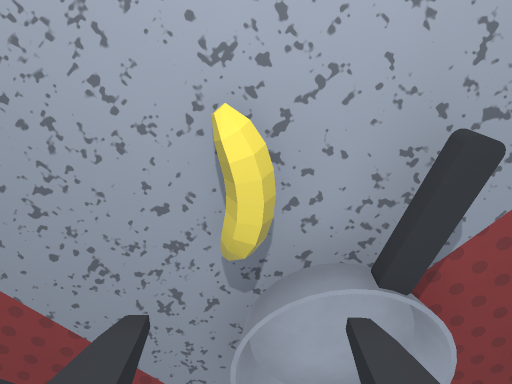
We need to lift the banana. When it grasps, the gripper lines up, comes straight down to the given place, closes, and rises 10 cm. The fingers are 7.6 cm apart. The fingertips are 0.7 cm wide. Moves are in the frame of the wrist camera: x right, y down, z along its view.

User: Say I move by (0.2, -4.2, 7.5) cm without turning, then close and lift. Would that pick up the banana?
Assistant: Yes

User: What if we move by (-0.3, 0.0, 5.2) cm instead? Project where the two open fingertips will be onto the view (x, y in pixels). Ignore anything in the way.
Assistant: (175, 281) and (315, 283)

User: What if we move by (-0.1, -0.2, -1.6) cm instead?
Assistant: (129, 334) and (355, 337)
